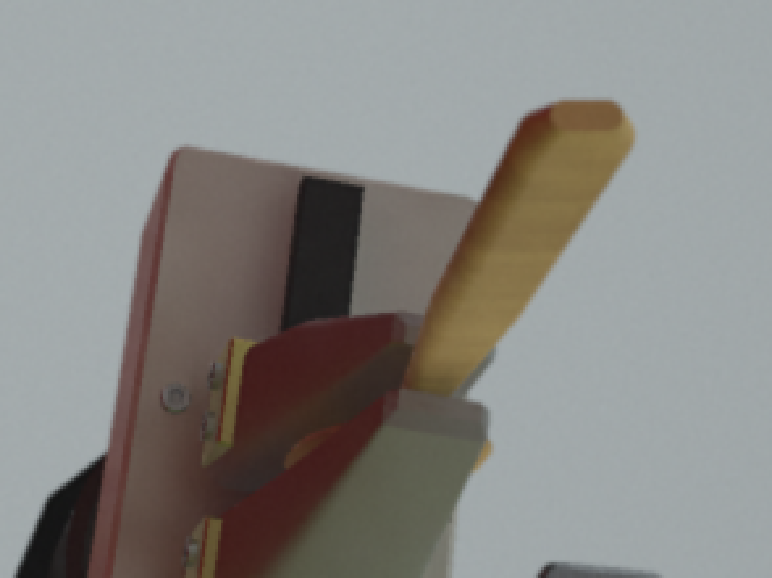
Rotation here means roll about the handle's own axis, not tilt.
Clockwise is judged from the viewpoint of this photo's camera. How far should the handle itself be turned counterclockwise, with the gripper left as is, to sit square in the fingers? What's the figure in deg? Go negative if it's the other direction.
-9
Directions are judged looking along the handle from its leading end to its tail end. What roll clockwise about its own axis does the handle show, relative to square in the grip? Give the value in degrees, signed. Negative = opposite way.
-9
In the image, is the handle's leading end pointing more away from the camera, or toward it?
Toward
